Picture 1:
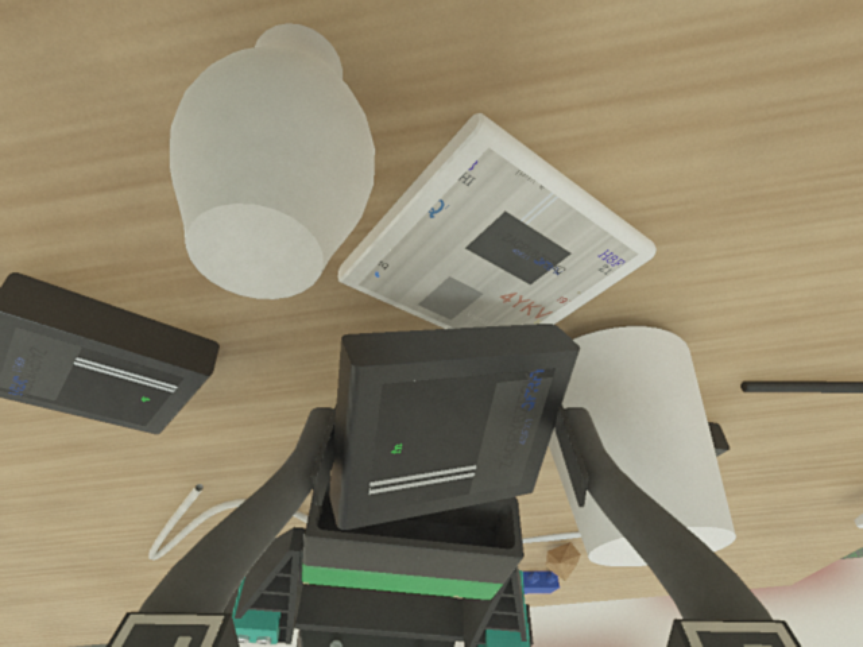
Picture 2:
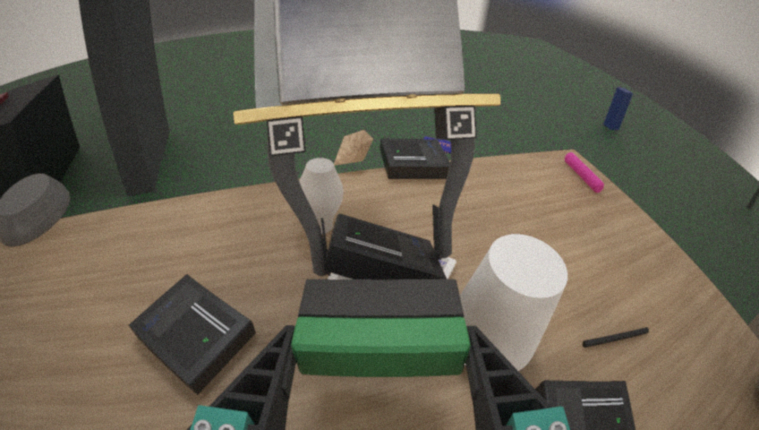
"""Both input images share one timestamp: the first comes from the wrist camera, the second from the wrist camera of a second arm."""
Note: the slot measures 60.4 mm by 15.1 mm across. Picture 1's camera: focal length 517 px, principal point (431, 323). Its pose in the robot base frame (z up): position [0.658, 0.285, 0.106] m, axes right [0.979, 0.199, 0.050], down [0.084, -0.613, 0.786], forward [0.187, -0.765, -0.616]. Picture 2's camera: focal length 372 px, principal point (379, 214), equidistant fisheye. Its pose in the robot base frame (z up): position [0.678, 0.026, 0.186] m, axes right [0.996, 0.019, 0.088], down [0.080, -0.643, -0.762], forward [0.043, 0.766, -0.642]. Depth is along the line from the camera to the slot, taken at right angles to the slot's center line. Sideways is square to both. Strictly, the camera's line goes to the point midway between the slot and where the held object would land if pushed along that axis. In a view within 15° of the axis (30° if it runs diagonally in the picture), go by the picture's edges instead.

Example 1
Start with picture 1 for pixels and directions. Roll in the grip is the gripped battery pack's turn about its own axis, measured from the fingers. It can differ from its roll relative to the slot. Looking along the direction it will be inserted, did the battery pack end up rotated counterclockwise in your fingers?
Yes
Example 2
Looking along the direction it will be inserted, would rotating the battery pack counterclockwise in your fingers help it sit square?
No
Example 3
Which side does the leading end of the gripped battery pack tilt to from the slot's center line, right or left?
right
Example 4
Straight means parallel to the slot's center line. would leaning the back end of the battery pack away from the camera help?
no
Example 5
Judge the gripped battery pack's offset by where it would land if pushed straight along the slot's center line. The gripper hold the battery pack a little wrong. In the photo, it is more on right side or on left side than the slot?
Right side
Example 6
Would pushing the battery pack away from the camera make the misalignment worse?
Yes
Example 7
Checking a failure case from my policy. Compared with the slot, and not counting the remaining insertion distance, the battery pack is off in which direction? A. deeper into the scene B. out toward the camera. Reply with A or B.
A
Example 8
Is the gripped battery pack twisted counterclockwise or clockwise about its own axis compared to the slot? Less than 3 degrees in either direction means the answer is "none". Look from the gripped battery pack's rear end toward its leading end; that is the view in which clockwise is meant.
counterclockwise
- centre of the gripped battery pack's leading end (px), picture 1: (436, 492)
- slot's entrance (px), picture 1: (418, 515)
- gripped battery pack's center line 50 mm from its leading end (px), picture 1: (466, 343)
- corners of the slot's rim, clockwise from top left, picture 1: (323, 481), (511, 502), (516, 550), (314, 529)
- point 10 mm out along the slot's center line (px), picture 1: (424, 499)
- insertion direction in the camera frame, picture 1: [-0.19, 0.70, 0.68]
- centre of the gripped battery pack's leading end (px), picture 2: (386, 275)
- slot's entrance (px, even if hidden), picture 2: (381, 295)
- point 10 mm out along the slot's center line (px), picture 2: (381, 280)
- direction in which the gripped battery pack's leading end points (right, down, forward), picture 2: [0.04, 0.30, -0.95]
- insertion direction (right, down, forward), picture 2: [-0.01, 0.55, -0.84]
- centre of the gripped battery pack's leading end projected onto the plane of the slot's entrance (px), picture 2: (386, 296)
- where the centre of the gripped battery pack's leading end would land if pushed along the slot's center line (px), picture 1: (426, 514)
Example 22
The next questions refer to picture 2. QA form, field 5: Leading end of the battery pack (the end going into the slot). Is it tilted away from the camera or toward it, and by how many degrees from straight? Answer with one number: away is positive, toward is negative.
-16°
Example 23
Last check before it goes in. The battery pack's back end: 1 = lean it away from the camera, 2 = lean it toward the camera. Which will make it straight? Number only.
2
